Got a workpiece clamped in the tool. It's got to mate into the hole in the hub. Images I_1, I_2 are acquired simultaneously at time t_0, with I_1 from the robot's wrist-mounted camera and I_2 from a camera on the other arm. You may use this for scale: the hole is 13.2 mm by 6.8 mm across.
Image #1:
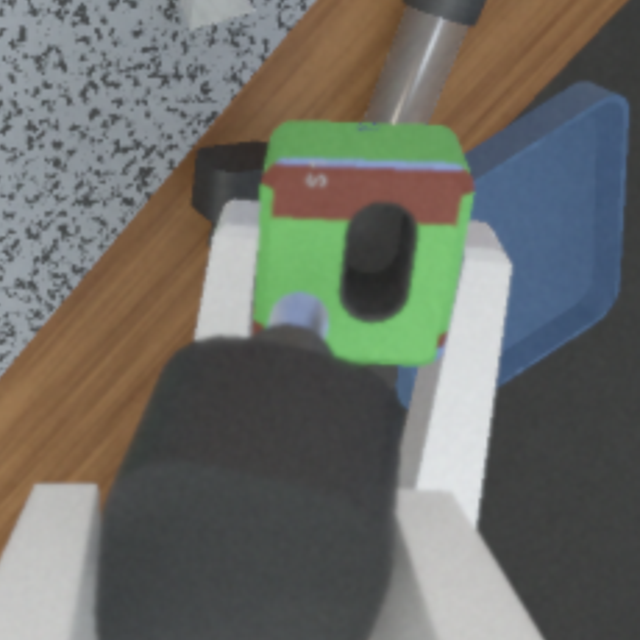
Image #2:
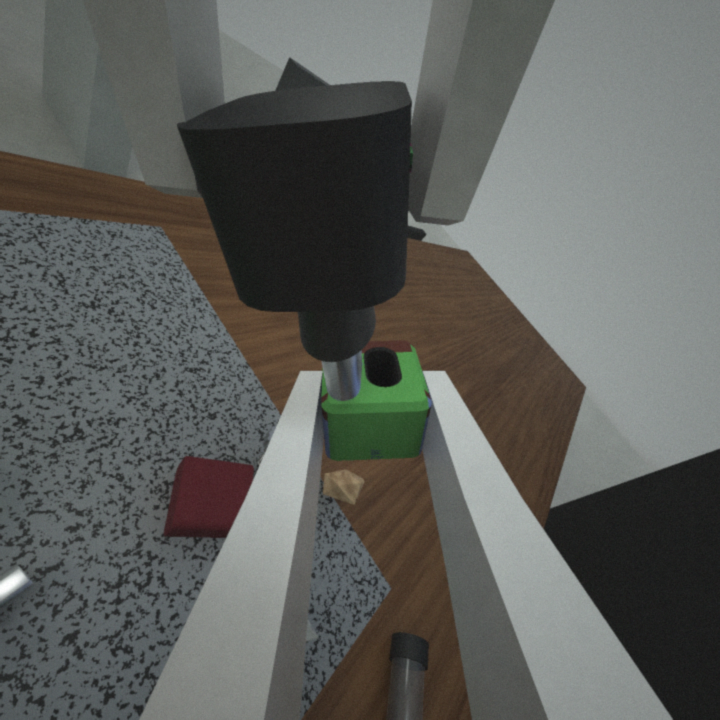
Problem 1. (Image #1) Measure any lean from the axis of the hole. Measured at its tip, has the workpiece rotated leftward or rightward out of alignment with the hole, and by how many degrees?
Rightward, 5°

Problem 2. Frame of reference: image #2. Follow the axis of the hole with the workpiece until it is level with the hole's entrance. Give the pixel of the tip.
[345, 391]

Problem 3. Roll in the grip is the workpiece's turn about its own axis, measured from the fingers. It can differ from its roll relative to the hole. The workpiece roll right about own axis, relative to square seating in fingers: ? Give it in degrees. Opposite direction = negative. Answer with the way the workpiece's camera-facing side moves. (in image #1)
+6

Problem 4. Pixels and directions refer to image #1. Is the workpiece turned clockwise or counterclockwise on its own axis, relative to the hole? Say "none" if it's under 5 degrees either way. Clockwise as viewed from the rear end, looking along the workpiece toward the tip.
clockwise

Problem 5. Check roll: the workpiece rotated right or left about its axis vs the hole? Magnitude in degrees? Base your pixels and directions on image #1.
7 degrees right

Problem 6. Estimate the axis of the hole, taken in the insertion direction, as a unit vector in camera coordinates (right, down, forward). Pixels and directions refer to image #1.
[0.16, -0.56, 0.81]

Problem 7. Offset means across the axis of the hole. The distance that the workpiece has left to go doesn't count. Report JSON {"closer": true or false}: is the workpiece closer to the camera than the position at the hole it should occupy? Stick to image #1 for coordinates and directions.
{"closer": false}

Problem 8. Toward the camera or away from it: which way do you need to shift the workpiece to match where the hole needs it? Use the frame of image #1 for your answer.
Toward

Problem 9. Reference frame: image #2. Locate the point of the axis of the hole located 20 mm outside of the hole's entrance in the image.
[388, 283]

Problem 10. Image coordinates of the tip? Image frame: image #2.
[345, 377]

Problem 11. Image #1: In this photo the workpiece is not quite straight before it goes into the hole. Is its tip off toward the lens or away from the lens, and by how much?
Toward the lens, 4°

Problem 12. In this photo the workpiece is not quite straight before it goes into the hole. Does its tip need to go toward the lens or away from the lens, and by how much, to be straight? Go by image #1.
Away from the lens, 4°

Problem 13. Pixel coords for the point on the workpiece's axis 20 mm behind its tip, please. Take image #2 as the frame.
[333, 290]

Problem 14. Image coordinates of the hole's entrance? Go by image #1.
[377, 264]

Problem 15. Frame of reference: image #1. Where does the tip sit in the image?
[295, 340]

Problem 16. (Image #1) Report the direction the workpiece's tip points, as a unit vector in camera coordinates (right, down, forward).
[0.24, -0.61, 0.76]

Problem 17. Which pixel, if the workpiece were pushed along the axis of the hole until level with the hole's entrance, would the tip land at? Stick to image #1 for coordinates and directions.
[296, 325]

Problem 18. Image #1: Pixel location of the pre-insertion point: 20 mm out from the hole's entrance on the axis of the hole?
[385, 346]

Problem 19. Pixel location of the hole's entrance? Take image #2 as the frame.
[382, 365]

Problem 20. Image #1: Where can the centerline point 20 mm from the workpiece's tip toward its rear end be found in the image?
[270, 442]

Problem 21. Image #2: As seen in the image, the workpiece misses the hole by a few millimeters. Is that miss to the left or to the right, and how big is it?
To the left, 7.7 mm

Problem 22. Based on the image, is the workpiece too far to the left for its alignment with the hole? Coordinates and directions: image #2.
Yes
